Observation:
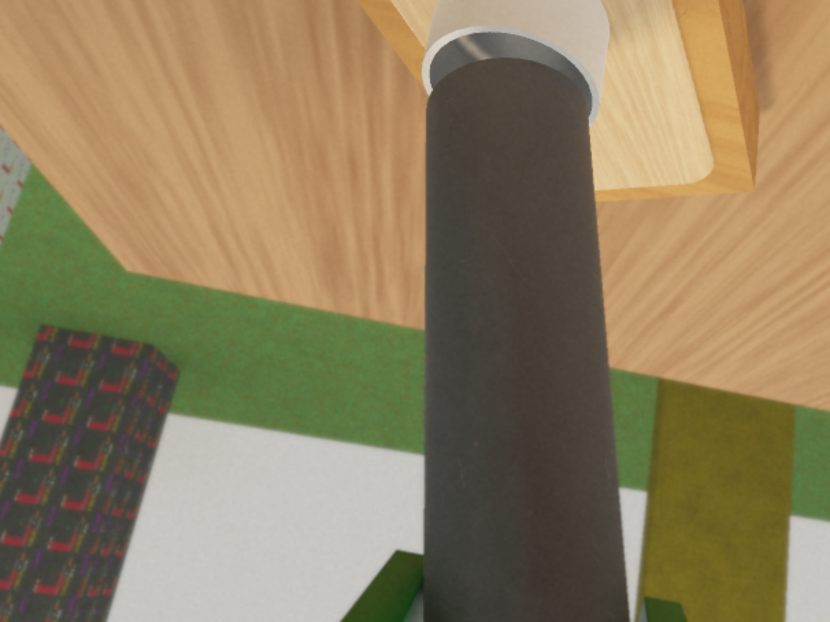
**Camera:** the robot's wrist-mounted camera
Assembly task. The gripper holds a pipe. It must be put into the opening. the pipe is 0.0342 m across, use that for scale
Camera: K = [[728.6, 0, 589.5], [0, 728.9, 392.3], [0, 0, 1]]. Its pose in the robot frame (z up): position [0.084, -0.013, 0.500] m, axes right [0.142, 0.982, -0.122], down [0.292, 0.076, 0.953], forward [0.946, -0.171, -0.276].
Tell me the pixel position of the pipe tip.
(508, 118)
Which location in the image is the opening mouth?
(511, 94)
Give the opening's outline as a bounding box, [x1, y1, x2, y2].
[429, 32, 592, 144]
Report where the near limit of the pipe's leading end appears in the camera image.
(517, 58)
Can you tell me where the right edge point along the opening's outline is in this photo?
(590, 113)
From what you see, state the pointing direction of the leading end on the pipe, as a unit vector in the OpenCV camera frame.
[-0.07, -0.94, 0.33]
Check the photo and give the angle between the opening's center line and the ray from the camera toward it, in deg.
53
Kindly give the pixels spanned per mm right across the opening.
4.8
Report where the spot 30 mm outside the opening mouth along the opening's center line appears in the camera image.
(488, 219)
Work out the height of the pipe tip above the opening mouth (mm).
5.3
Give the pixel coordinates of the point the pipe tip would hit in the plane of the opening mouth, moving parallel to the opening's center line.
(511, 97)
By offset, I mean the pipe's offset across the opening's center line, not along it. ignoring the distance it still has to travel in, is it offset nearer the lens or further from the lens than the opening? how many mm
further from the lens, 1.2 mm
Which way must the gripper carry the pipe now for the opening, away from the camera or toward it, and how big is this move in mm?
Toward the camera, 1.2 mm.
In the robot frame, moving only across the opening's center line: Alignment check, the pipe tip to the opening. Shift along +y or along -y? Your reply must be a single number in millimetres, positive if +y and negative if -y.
0.2
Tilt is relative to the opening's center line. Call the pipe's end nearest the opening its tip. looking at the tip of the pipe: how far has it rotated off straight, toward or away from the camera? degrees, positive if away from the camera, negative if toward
+5°
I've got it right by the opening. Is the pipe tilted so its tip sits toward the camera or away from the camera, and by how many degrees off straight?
Tip away from the camera, 5°
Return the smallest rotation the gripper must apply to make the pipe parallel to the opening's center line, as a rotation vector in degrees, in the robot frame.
[11, 1, 0]
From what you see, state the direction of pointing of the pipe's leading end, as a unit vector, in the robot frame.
[0.02, -0.20, -0.98]
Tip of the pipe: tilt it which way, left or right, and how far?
10° to the right
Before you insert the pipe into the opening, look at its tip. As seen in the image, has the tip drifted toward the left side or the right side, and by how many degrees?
The left side, 10 degrees
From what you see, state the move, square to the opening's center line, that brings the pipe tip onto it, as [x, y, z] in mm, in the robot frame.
[-1.2, 0.2, 0.0]
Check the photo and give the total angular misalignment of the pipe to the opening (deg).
11
